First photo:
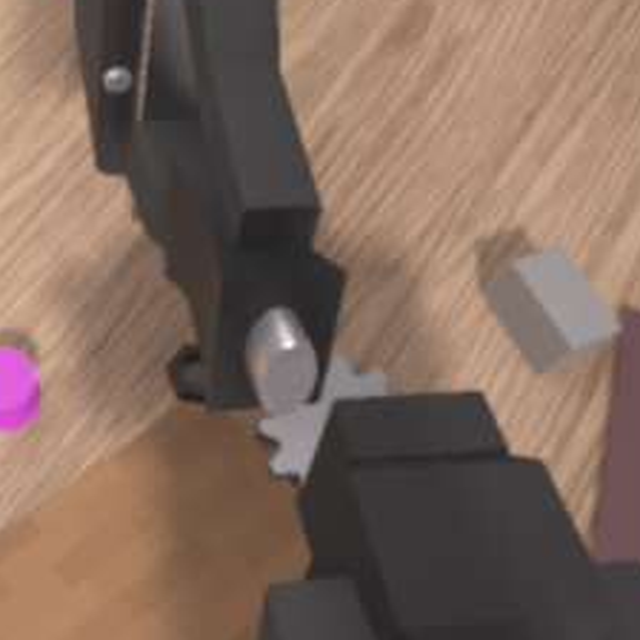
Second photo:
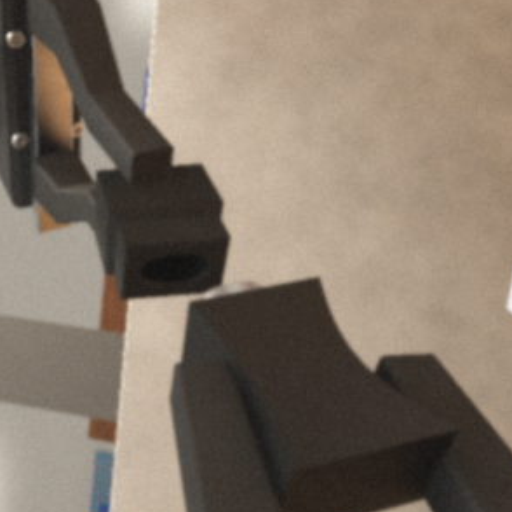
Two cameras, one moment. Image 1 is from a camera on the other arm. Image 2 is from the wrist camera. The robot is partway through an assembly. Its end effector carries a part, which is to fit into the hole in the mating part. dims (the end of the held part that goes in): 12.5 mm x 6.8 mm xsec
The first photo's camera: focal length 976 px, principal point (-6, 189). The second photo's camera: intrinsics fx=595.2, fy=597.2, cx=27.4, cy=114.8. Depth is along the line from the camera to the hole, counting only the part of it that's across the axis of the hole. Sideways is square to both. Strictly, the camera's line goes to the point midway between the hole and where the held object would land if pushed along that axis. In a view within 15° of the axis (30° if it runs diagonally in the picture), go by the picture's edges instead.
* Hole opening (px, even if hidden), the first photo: (381, 447)
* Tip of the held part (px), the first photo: (288, 381)
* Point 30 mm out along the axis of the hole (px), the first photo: (302, 233)
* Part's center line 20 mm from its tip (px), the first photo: (241, 267)
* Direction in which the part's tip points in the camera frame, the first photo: [0.07, 0.59, -0.81]
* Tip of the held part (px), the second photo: (230, 296)
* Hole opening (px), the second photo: (175, 270)
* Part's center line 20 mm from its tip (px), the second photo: (303, 401)
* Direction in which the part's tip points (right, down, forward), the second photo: [-0.21, -0.46, 0.86]
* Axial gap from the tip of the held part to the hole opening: 12.1 mm
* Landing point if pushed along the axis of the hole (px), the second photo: (206, 246)
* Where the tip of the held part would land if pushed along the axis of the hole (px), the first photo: (317, 477)
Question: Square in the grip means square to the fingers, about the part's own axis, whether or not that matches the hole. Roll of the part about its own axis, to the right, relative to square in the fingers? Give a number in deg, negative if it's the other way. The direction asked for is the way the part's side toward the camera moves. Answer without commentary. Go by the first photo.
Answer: 0
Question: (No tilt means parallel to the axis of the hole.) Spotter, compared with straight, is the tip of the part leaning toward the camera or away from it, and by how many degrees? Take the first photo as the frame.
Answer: Toward the camera, 7°
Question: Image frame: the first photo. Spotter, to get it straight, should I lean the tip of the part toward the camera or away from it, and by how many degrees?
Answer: Away from the camera, 7°
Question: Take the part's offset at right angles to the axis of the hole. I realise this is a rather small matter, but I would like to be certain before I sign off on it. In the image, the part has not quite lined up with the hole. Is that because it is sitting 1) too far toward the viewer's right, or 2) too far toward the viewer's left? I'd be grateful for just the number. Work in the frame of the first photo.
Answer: 2
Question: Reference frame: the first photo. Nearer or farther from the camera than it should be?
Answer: farther
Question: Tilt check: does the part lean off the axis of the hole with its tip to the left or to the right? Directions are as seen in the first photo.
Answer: Right
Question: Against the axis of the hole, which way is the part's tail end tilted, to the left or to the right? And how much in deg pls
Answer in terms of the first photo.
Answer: Left, 4°
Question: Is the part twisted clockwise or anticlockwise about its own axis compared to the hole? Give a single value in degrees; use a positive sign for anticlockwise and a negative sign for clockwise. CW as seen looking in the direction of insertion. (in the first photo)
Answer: 0
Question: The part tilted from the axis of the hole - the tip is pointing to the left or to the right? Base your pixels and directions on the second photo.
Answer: Left
